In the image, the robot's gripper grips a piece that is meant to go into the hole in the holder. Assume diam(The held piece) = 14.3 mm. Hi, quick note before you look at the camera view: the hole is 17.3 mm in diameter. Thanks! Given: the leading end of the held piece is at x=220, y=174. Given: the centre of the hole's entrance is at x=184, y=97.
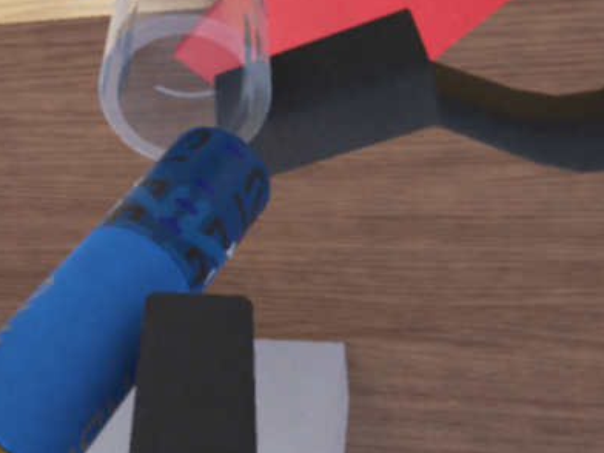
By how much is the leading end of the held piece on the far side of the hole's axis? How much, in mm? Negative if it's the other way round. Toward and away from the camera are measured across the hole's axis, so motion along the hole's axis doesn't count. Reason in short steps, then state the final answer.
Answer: Leading end at x=220, y=174, hole at x=184, y=97
Gap along the axis ≈ 5.8 mm
Pushed straight in, it lands at x=221, y=147
Its miss has a component of 48.7 px away from the camera
Scale that way ≈ 6.5 px/mm
Offset = 48.7 / 6.5 = 7.5 mm
Final answer: 7.5
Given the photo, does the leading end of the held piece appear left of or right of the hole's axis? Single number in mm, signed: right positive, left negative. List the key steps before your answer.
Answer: Leading end at x=220, y=174, hole at x=184, y=97
Gap along the axis ≈ 5.8 mm
Pushed straight in, it lands at x=221, y=147
Its miss has a component of 38.8 px right
Scale that way ≈ 7.7 px/mm
Offset = 38.8 / 7.7 = 5.0 mm
Final answer: 5.0
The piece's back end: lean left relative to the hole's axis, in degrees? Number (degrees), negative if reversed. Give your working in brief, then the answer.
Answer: Leading end at x=220, y=174
30 mm back along its center line: x=96, y=325
If it were straight, that would be at x=217, y=355
The difference has a component of 123.5 px left
At about 9.49 px/mm, that's 123.5 / 9.49 = 13.0 mm
Its back end leans asin(13.0 / 30) = 26° that way, so its leading end points right
Final answer: 26
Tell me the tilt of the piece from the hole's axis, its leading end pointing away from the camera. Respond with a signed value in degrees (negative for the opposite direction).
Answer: 1
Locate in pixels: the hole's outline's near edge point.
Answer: x=186, y=34
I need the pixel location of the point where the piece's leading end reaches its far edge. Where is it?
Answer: x=217, y=217
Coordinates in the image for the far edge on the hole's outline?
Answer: x=183, y=152
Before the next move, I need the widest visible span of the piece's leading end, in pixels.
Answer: 111 px
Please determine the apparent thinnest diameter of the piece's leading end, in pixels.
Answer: 82 px
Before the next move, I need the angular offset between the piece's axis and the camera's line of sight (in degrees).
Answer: 43°
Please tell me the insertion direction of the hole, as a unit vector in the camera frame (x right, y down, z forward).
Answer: [0.04, -0.74, 0.67]
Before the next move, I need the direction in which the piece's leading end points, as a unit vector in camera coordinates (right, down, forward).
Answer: [0.47, -0.64, 0.61]
